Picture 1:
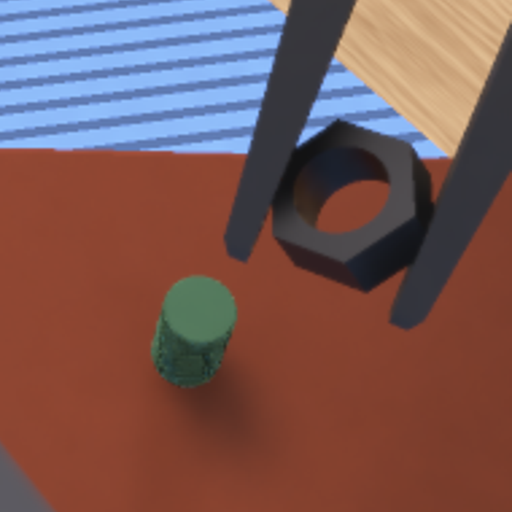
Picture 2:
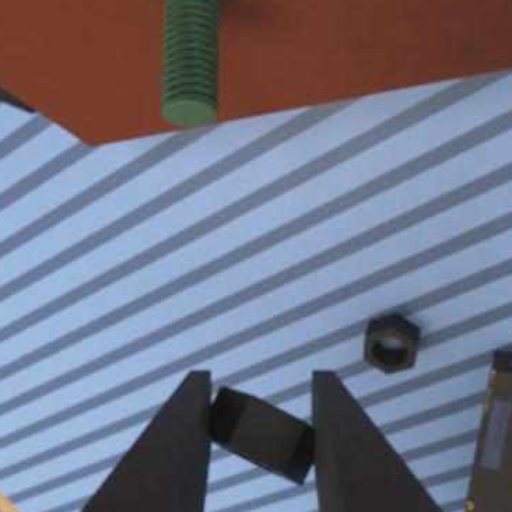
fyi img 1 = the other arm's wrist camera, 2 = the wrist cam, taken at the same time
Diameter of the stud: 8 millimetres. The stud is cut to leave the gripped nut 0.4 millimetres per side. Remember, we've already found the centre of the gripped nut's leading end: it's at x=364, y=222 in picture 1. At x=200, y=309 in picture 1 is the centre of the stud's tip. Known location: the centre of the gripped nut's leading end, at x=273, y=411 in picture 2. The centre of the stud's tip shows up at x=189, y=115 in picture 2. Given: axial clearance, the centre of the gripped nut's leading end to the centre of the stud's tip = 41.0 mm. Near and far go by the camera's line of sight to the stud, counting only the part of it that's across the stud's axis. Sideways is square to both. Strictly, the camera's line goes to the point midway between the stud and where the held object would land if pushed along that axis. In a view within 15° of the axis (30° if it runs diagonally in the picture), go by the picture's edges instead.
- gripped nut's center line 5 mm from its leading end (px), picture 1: x=347, y=198
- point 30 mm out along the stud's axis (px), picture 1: x=228, y=221
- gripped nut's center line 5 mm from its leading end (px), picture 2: x=256, y=446
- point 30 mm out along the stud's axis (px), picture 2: x=185, y=328
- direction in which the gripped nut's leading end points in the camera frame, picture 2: [0.45, -0.88, 0.19]
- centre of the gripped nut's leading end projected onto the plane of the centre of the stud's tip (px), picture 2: x=272, y=112
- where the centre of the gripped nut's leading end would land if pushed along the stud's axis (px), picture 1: x=306, y=343
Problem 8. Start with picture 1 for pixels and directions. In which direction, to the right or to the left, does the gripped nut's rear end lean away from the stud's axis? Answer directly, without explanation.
left
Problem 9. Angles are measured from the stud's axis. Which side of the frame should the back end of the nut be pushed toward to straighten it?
Right
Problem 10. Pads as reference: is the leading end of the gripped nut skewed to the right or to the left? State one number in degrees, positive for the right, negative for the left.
26
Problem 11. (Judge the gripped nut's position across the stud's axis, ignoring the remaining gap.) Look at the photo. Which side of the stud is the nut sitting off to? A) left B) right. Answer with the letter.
B
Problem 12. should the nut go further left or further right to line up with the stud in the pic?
further left
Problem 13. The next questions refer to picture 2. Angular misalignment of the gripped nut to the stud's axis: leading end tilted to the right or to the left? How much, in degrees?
26° right
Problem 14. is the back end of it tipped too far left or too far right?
left
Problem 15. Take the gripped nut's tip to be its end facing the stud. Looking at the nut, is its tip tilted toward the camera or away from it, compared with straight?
toward
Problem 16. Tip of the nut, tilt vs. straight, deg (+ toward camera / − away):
2°
